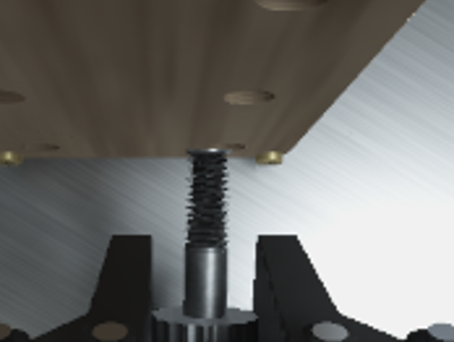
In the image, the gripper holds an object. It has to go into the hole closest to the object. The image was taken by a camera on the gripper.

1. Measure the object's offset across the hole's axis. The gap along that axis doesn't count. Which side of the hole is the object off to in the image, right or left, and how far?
Left, 6.8 mm
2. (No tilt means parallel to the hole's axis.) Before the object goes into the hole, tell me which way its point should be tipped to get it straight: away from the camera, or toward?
Away
